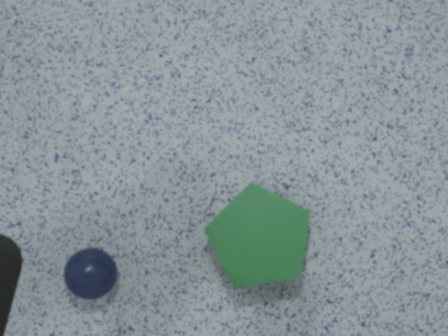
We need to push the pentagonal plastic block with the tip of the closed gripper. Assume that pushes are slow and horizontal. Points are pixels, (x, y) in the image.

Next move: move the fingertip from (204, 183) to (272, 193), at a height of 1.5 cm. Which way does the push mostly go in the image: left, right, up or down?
right

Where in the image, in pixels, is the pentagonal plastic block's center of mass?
(260, 238)

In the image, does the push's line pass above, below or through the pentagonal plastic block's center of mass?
Above it

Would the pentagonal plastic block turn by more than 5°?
Yes
